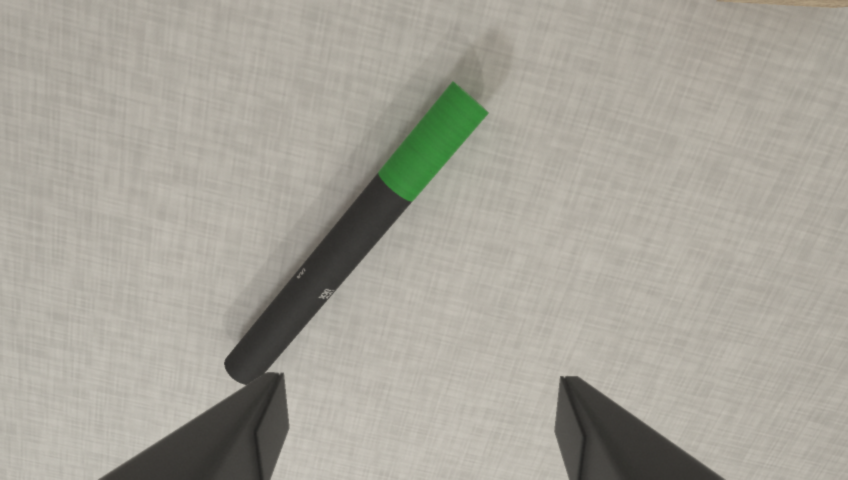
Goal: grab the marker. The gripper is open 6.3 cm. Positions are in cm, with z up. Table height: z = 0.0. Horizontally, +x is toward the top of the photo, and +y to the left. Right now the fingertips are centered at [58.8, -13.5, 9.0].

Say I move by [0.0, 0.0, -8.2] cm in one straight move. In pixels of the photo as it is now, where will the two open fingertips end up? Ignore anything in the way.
[342, 263] and [510, 265]

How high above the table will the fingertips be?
0.7 cm

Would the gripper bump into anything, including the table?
Yes.

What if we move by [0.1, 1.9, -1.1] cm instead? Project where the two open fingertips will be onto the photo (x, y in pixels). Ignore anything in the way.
[224, 368] and [473, 371]

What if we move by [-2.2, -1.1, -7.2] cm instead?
[370, 328] and [539, 330]
